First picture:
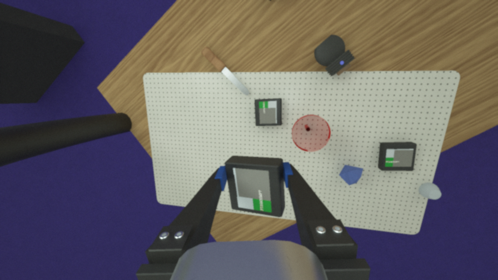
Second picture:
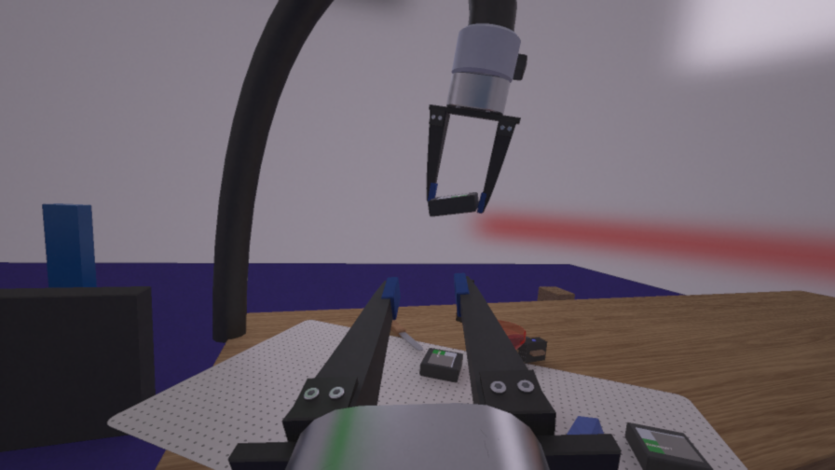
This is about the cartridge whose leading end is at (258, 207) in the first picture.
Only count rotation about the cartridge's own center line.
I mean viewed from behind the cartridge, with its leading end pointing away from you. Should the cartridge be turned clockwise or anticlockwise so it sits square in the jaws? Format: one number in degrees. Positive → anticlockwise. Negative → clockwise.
18

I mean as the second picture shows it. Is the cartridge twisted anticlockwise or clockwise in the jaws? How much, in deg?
anticlockwise, 18°

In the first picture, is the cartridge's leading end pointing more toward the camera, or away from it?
away
